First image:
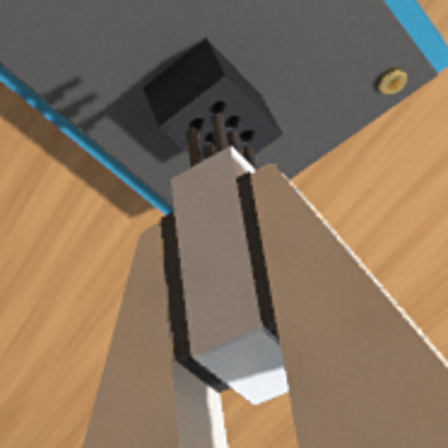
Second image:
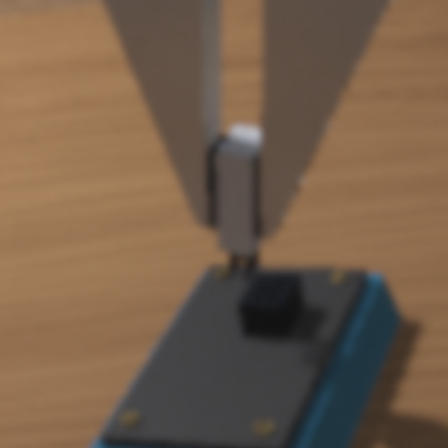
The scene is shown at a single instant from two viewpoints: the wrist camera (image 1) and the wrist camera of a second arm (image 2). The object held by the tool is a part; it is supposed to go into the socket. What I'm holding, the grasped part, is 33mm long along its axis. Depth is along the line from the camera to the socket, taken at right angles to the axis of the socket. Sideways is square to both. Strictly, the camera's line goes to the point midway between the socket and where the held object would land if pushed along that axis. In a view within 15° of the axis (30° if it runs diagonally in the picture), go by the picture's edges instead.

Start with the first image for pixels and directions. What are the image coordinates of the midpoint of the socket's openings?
(222, 131)
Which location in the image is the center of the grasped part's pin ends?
(220, 141)
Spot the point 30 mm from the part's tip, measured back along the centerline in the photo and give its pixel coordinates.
(254, 346)
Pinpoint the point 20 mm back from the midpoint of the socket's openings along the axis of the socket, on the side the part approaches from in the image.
(272, 234)
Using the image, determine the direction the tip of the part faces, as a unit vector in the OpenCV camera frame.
[0.00, -0.76, 0.65]
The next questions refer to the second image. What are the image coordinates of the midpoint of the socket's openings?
(268, 288)
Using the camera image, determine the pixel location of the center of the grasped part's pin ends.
(244, 269)
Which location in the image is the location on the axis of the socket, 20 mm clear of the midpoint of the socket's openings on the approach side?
(255, 212)
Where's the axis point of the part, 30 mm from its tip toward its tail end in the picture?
(244, 152)
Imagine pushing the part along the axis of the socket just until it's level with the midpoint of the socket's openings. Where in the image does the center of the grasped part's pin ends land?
(252, 307)
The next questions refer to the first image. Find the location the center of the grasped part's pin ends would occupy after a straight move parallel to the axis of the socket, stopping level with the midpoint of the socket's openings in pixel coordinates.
(196, 91)
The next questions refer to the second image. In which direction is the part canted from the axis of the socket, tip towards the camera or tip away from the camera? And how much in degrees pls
away, 7°
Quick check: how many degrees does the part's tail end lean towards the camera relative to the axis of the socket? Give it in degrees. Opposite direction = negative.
+7
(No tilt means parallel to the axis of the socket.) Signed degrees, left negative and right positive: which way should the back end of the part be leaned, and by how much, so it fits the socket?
-8°
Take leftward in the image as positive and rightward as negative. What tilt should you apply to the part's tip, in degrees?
-8°
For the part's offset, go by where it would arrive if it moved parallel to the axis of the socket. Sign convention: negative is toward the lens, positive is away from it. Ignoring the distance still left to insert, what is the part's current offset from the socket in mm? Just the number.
-6.9
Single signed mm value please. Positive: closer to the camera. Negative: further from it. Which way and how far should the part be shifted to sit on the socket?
-6.9
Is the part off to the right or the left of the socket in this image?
The left
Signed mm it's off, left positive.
4.5 mm
